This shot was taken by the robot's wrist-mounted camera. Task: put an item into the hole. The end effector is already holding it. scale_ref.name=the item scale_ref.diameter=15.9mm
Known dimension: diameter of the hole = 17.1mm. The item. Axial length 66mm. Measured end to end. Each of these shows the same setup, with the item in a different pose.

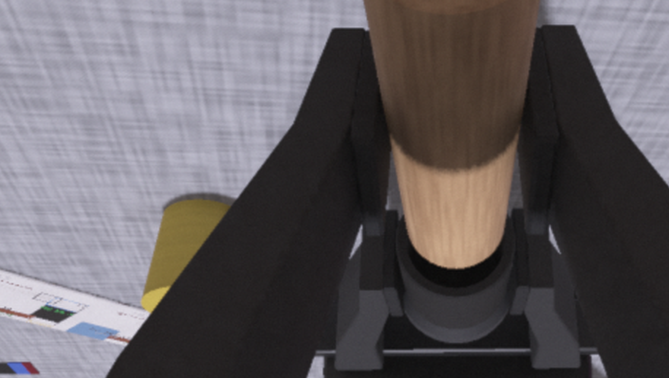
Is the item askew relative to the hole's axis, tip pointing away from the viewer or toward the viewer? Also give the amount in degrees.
0°
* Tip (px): [455, 220]
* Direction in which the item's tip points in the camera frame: [0.03, 0.47, 0.88]

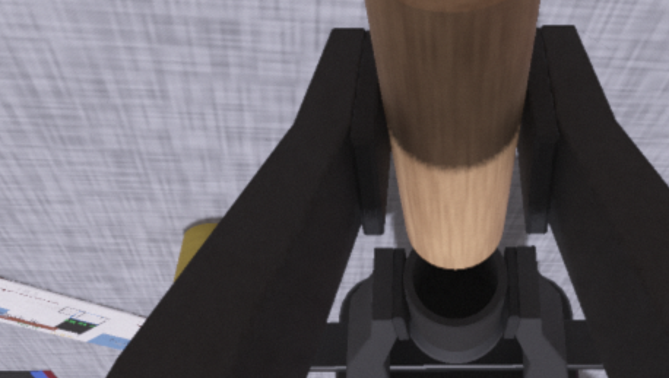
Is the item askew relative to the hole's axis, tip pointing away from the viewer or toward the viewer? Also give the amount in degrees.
0°
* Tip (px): [454, 221]
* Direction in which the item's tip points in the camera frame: [0.03, 0.48, 0.88]

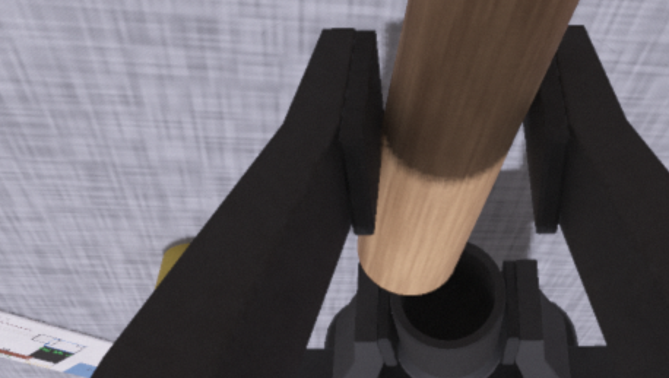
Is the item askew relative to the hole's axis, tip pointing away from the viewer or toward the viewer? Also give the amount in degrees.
Toward, 5°
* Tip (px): [407, 247]
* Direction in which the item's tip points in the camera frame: [-0.18, 0.60, 0.78]

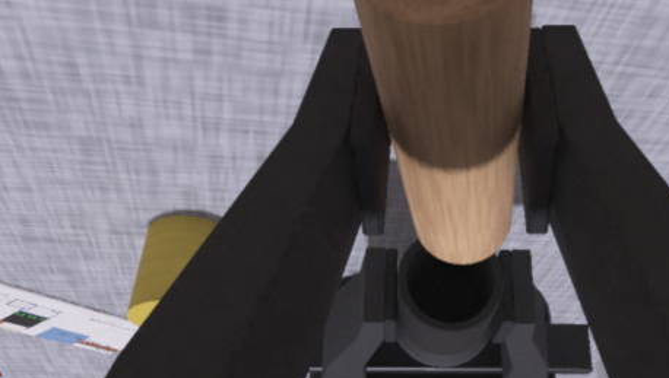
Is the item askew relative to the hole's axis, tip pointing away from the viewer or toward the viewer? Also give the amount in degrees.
Away, 3°
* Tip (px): [462, 216]
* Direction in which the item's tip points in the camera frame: [0.06, 0.45, 0.89]

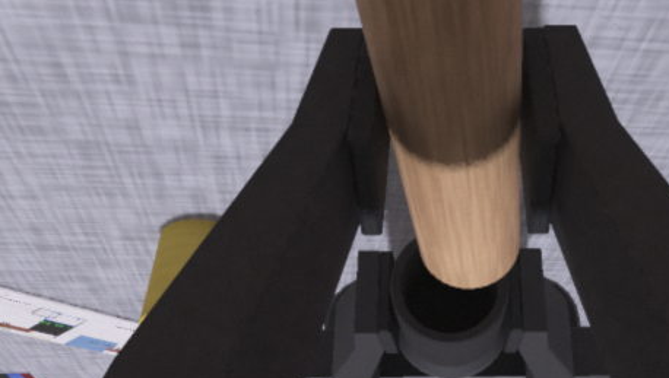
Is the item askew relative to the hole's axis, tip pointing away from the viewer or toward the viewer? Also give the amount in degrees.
Toward, 7°
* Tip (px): [469, 240]
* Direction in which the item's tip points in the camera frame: [0.09, 0.57, 0.82]

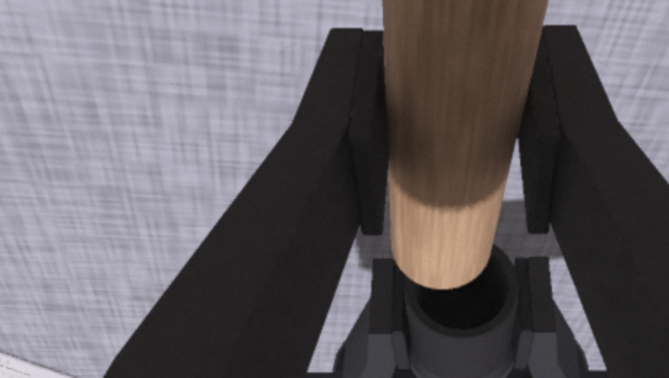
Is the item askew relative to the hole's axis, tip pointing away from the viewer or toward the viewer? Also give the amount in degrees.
Away, 3°
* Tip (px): [441, 241]
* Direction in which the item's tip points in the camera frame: [-0.03, 0.57, 0.82]

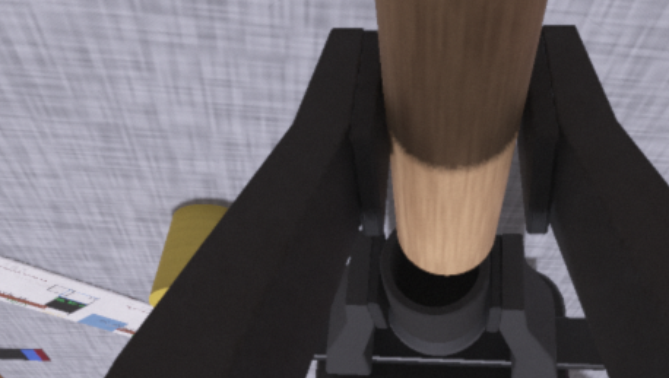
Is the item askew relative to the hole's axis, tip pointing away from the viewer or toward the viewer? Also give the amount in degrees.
Toward, 2°
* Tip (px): [446, 226]
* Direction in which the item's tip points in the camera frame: [-0.01, 0.51, 0.86]

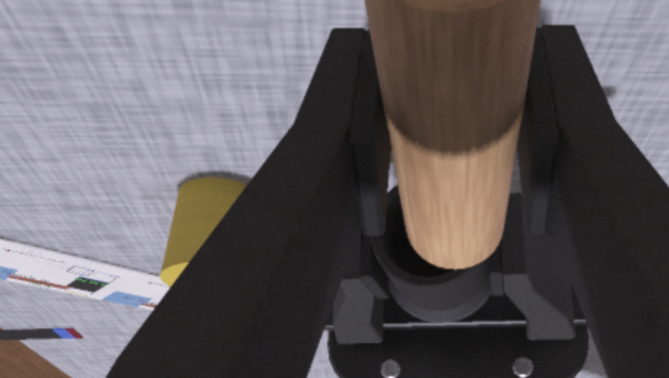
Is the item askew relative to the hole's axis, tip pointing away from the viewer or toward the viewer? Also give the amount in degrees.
Toward, 3°
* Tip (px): [454, 221]
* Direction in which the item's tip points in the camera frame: [0.03, 0.48, 0.88]
